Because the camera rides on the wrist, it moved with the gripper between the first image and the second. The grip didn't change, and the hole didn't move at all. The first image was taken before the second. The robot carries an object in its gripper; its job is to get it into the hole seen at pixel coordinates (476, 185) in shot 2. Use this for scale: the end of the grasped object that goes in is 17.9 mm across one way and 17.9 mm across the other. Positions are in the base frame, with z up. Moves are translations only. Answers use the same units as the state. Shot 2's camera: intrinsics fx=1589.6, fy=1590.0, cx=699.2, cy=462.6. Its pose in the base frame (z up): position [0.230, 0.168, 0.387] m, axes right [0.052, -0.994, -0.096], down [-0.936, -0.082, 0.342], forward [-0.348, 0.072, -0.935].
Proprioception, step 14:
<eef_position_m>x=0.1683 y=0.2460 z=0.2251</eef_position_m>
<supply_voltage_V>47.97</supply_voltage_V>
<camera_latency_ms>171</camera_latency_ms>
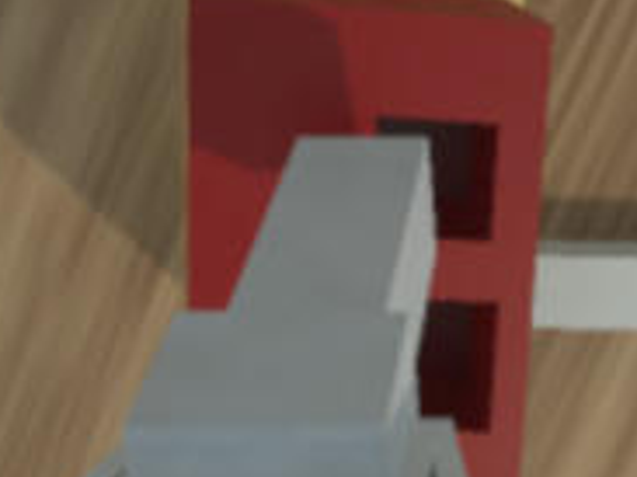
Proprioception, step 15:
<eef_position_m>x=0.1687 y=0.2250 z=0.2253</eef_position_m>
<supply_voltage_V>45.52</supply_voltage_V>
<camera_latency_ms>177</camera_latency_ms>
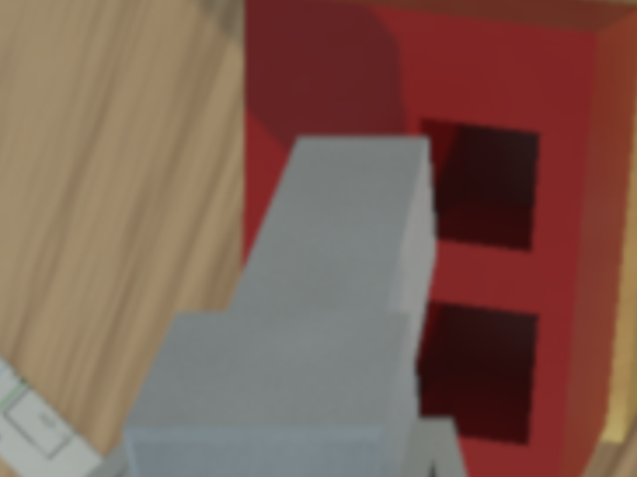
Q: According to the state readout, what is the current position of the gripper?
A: x=0.1687 y=0.2250 z=0.2253
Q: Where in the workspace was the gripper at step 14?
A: x=0.1683 y=0.2460 z=0.2251
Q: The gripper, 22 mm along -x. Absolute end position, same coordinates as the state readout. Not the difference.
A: x=0.1467 y=0.2250 z=0.2253
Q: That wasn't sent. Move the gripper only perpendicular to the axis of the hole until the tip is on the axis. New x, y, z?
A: x=0.1676 y=0.2137 z=0.2253
